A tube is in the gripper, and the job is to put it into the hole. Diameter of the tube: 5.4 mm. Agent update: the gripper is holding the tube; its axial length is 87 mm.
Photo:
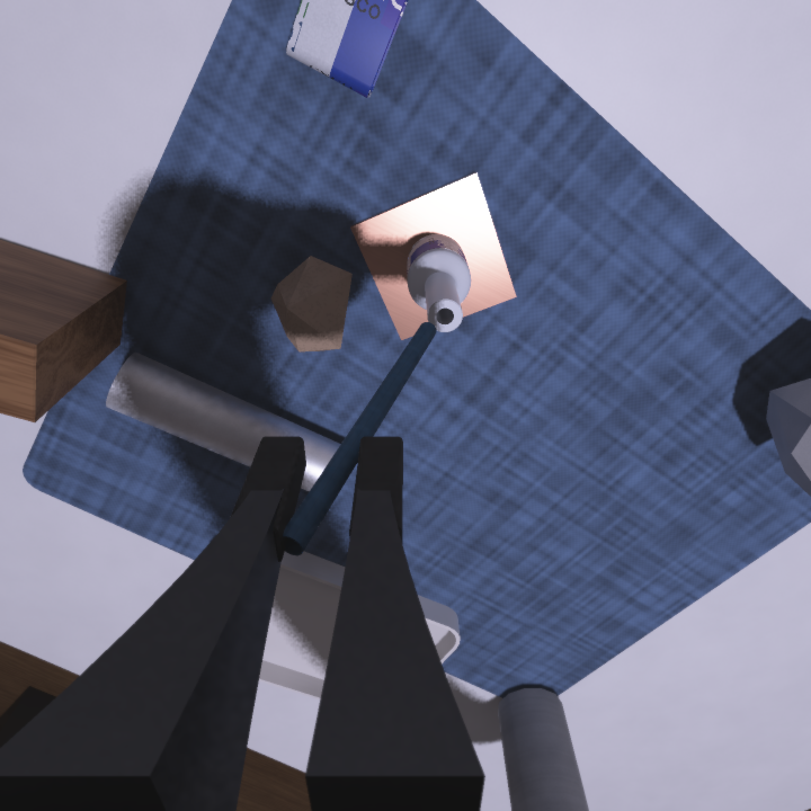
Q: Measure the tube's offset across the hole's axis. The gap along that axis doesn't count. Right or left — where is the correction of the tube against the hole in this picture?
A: Right
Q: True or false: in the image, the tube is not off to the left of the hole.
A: False
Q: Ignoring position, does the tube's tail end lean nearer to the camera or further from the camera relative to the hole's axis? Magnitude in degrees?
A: 4° further
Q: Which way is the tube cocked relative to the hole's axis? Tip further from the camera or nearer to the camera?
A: nearer
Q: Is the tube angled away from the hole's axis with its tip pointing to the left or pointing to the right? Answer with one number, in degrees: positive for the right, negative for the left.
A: 20
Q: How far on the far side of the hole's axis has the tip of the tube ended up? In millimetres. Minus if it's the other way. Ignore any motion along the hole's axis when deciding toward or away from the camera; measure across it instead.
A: -4.1
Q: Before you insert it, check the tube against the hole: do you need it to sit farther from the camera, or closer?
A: Farther
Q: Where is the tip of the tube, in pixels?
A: [428, 329]
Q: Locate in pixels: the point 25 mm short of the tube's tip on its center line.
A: [400, 372]
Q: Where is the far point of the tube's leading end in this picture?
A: [429, 337]
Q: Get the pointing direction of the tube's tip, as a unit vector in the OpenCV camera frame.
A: [0.33, -0.57, 0.75]
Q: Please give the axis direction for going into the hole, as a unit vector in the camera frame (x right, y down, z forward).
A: [0.00, -0.50, 0.86]
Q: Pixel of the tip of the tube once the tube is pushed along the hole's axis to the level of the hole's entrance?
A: [426, 307]
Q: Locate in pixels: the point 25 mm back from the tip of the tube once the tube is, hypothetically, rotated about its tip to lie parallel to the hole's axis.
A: [431, 366]
